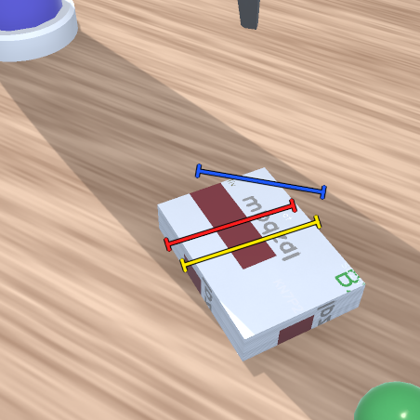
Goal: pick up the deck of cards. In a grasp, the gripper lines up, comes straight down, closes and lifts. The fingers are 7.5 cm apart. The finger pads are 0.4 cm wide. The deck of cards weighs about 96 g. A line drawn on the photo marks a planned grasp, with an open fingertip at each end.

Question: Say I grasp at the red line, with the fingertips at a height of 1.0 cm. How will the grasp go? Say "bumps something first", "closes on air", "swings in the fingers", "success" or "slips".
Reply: success
